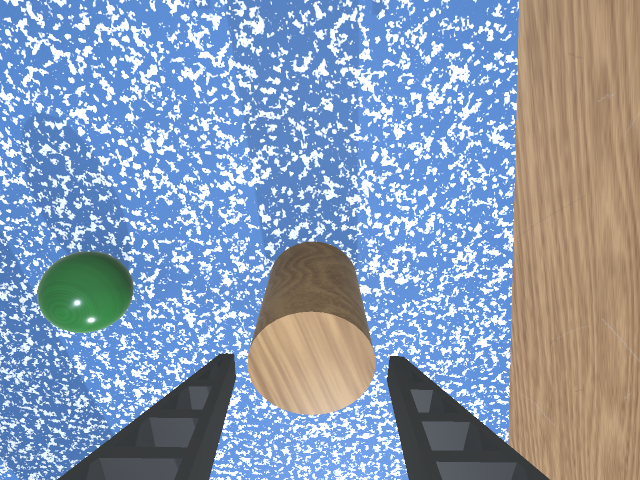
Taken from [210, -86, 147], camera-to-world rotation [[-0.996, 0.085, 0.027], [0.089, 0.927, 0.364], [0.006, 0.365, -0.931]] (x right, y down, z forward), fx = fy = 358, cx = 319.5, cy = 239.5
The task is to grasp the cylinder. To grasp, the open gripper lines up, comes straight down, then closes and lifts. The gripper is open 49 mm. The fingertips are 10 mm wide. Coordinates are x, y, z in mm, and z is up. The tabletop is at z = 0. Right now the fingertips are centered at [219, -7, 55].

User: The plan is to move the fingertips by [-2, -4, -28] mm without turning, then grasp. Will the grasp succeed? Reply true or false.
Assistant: true

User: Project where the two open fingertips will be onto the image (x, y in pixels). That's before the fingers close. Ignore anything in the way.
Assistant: [253, 307] and [379, 309]

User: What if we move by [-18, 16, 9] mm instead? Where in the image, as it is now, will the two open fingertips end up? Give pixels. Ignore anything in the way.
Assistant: [295, 424] and [452, 426]
